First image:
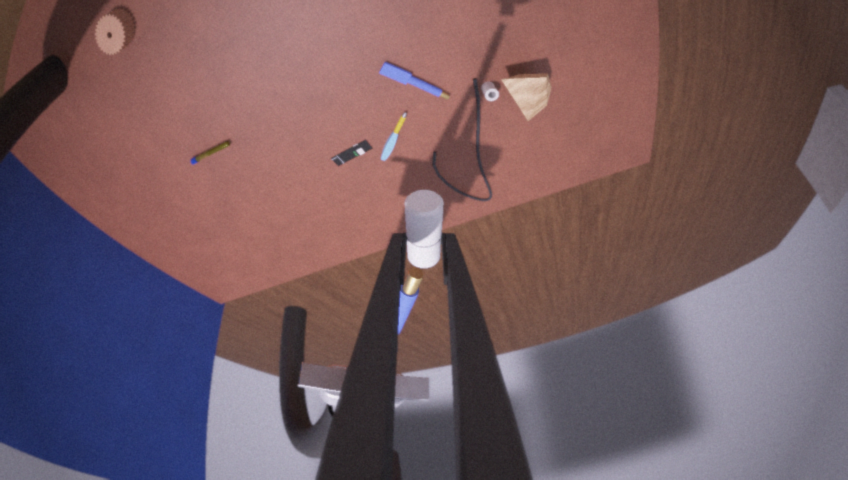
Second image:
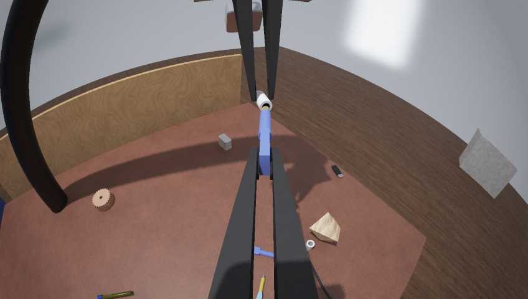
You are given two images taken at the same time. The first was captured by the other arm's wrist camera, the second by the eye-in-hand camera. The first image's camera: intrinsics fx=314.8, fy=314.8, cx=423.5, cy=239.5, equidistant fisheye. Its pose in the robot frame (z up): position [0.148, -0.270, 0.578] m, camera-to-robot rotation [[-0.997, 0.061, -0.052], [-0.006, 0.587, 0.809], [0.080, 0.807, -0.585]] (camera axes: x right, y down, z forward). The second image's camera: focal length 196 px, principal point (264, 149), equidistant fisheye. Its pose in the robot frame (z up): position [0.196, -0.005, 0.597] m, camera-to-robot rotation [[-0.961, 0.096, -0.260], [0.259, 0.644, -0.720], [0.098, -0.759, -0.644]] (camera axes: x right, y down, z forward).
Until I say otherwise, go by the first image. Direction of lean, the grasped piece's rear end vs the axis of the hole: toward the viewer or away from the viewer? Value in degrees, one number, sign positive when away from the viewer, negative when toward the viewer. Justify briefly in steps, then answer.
Leading end at (416, 272)
30 mm back along its center line: (400, 309)
If it were straight, that would be at (417, 306)
The difference has a component of 4.4 px toward the viewer
At about 1.76 px/mm, that's 4.4 / 1.76 = 2.5 mm
Its rear end leans asin(2.5 / 30) = 5° that way, so its leading end points away from the viewer
=> -5

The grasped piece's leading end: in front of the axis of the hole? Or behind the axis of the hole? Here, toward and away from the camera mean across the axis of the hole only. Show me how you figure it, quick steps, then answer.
The first image: leading end at (416, 272), hole at (424, 255)
The second image: leading end at (265, 109), hole at (266, 106)
Let g be the gap along the axis, d the offset away from the first image's camera, and s the offset to the right in the first image
s ≈ -3.3 mm
In the first image it looks 7.6 mm out along the axis: 0.61 g - 0.79 d - 0.02 s = 7.6
In the second image it looks 1.7 mm out along the axis: 0.49 g + 0.74 d + 0.46 s = 1.7
Solving: g = 9.7 mm, d = -2.1 mm
=> in front

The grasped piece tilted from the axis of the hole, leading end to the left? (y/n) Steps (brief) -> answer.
Leading end at (416, 272)
30 mm back along its center line: (400, 309)
If it were straight, that would be at (417, 306)
The difference has a component of 16.8 px to the left
At about 2.01 px/mm, that's 16.8 / 2.01 = 8.4 mm
Its rear end leans asin(8.4 / 30) = 16° that way, so its leading end points to the right
=> no

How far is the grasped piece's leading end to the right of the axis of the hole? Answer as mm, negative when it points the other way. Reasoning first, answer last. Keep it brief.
Leading end at (416, 272), hole at (424, 255)
Gap along the axis ≈ 9.7 mm
Pushed straight in, it lands at (415, 259)
Its miss has a component of 8.3 px to the left
Scale that way ≈ 2.5 px/mm
Offset = 8.3 / 2.5 = 3.3 mm
=> -3.3
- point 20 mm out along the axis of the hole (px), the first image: (424, 281)
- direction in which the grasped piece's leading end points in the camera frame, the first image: [0.28, -0.68, -0.67]
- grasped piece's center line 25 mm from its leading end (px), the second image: (265, 120)
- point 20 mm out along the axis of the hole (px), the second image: (272, 116)
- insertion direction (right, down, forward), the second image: [-0.27, -0.59, 0.76]
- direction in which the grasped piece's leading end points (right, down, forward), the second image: [0.01, -0.54, 0.84]
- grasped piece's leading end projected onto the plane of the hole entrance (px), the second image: (262, 105)
